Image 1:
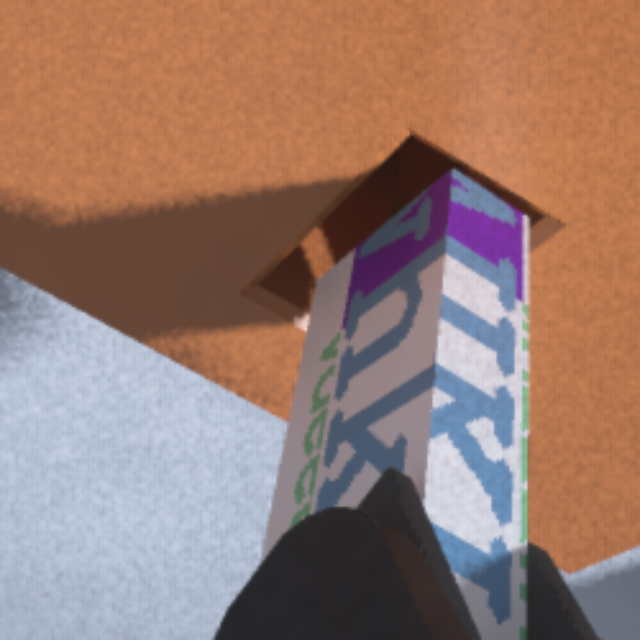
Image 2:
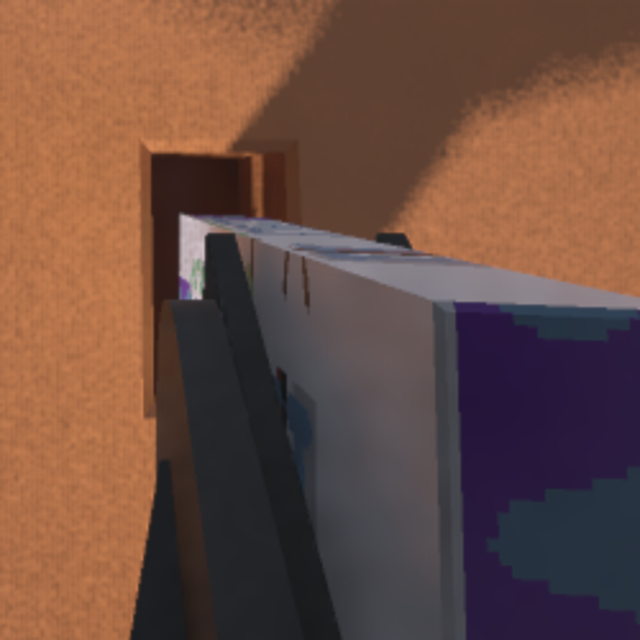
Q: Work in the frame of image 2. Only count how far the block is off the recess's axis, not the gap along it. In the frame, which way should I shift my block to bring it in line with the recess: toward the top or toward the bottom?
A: top
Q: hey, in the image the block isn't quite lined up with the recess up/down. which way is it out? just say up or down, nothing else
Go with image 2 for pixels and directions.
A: down
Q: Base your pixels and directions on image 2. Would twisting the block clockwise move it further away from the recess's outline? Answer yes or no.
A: Yes
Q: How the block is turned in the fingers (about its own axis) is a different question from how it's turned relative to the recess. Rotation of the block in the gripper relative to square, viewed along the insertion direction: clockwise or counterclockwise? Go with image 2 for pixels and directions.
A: Clockwise
